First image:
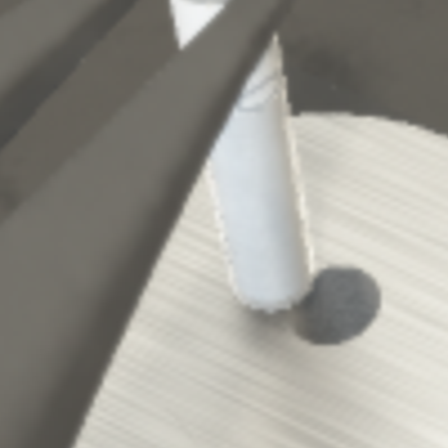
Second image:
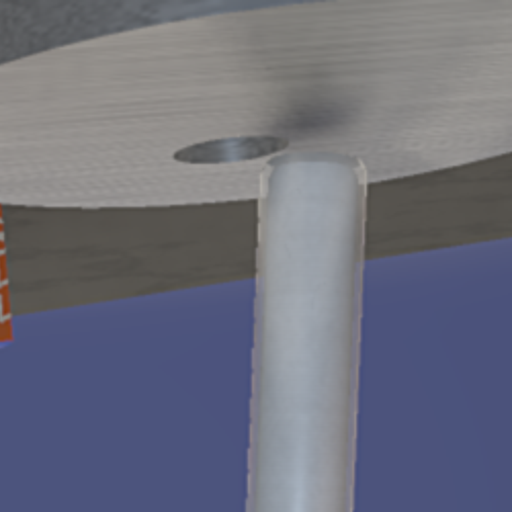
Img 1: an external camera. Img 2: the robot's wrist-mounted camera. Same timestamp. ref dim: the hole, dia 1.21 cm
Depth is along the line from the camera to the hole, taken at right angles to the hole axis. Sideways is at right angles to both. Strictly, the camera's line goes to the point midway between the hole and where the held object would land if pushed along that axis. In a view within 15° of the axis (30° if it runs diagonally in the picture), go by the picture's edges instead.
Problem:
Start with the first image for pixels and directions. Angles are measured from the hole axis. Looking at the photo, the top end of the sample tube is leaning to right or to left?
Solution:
right
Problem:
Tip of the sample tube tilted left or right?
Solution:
Left
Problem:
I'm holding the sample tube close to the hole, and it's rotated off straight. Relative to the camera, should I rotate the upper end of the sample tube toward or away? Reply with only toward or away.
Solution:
away
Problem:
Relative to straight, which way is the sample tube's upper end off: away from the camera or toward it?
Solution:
Its upper end is off toward the camera.
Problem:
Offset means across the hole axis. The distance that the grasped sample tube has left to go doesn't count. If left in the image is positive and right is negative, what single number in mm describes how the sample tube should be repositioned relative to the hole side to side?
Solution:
-5.9 mm
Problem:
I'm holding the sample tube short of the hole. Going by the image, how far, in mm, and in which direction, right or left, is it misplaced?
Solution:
5.9 mm, left
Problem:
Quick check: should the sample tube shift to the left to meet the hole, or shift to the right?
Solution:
It should shift to the right.
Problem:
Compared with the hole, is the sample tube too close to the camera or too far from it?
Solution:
Too far
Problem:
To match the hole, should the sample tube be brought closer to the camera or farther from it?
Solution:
Closer
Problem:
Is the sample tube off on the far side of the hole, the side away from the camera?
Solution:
Yes
